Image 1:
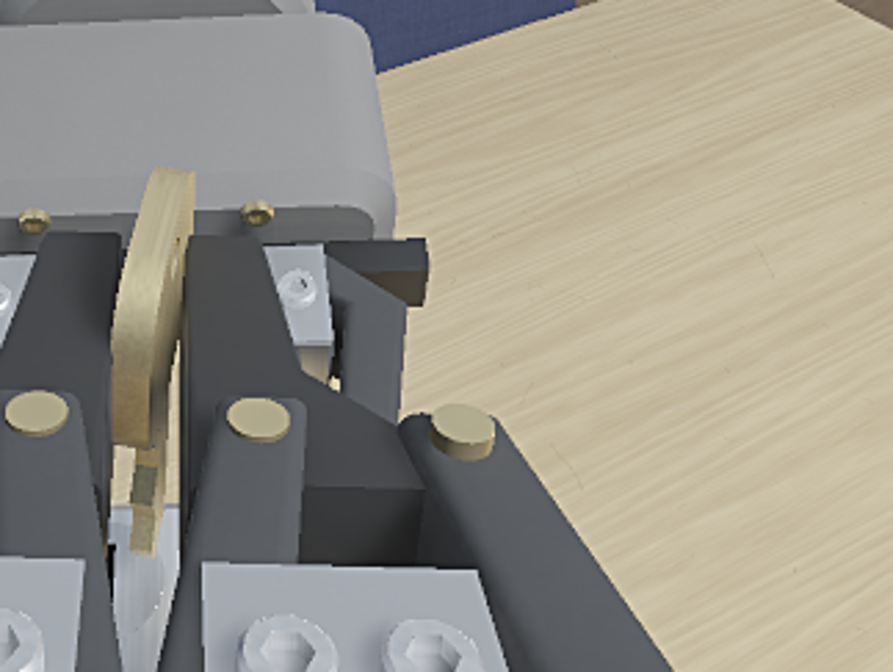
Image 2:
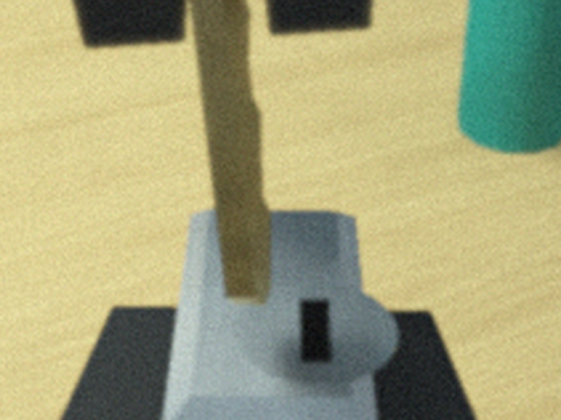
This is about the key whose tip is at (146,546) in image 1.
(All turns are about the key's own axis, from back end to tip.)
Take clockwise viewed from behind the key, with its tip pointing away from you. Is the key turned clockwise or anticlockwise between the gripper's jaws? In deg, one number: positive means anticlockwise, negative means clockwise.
-10

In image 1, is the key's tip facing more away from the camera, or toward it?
Away

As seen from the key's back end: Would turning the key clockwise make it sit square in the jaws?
No

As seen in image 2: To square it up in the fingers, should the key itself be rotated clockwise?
No
